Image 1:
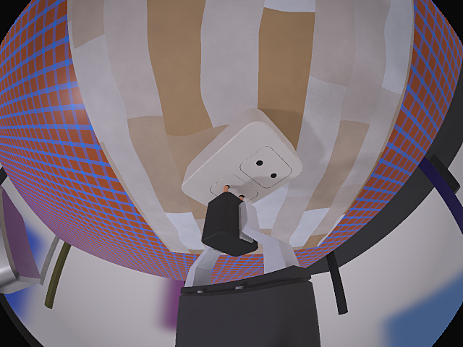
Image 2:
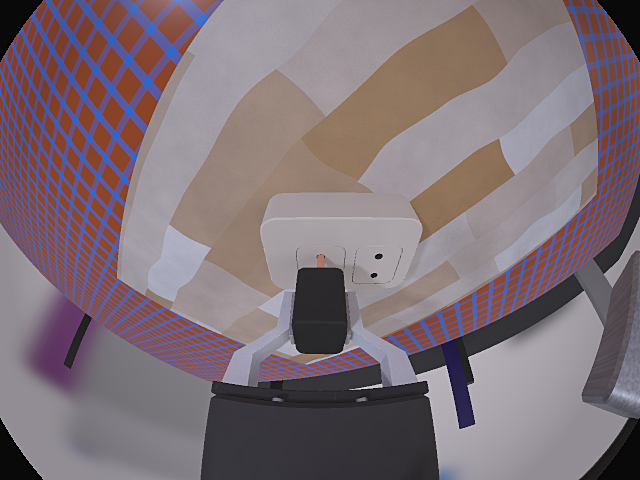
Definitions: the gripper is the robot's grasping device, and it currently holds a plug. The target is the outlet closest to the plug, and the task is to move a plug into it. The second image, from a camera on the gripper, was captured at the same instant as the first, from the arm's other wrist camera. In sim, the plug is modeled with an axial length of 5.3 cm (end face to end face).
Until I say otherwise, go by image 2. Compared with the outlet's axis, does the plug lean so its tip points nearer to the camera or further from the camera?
Further
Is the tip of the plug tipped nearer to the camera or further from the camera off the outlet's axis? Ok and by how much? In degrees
Further, 4°
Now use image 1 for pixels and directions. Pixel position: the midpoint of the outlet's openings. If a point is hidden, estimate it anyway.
[234, 192]
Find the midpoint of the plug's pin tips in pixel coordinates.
[233, 192]
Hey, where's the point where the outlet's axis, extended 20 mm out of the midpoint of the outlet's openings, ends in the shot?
[234, 210]
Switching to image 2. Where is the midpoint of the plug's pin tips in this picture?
[320, 267]
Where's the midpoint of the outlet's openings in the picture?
[320, 267]
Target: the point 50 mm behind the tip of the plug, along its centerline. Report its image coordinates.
[319, 335]
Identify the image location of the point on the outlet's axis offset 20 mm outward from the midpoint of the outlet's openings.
[320, 291]
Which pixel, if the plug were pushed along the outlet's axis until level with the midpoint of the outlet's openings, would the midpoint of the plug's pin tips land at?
[320, 266]
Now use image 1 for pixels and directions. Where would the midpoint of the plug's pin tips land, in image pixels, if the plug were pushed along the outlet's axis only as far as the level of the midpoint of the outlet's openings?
[233, 191]
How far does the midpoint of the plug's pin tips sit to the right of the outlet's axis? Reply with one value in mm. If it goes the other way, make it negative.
-1
